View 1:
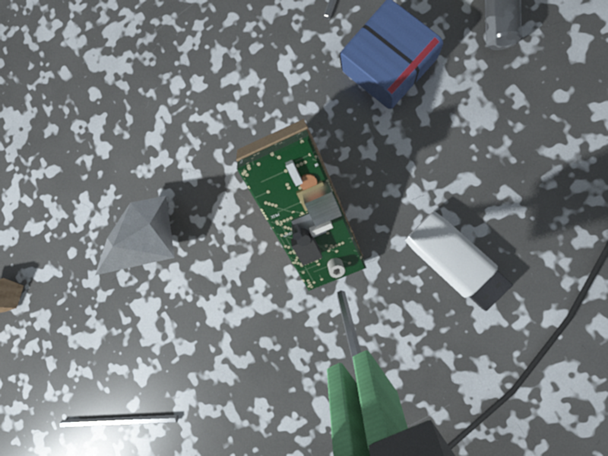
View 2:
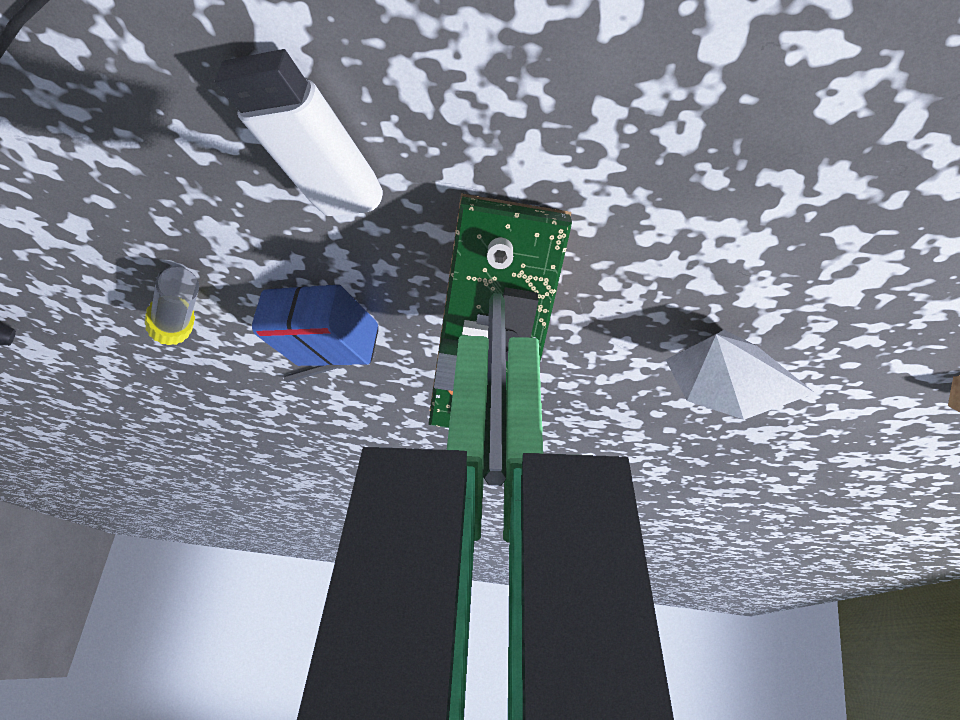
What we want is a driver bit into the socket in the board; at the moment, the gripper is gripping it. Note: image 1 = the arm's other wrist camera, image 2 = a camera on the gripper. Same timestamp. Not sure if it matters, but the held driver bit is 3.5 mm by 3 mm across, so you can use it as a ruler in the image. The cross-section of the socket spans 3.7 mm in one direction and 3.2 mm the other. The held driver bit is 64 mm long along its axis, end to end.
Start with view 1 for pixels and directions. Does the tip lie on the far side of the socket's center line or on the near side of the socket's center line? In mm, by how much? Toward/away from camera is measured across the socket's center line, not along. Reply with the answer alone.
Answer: 4.1 mm to the near side
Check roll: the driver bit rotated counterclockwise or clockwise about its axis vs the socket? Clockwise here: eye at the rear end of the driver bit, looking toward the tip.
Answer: counterclockwise
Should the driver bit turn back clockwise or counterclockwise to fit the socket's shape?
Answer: clockwise
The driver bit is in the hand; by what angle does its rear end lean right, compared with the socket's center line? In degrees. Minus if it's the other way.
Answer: -1
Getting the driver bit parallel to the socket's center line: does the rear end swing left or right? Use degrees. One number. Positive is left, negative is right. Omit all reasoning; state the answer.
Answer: -1
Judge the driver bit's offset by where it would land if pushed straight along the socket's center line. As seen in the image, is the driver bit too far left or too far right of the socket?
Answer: Too far left
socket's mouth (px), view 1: (337, 271)
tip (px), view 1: (340, 293)
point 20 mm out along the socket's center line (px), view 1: (346, 306)
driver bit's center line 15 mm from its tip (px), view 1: (348, 323)
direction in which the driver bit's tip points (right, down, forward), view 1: [-0.09, -0.54, 0.84]
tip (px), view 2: (497, 299)
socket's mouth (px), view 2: (500, 256)
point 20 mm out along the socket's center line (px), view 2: (499, 287)
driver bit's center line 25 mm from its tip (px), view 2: (496, 350)
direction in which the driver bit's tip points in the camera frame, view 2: [0.03, -0.48, 0.88]
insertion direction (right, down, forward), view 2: [0.04, -0.47, 0.88]
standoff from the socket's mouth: 16.8 mm
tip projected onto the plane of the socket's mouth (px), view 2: (498, 272)
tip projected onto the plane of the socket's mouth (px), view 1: (333, 264)
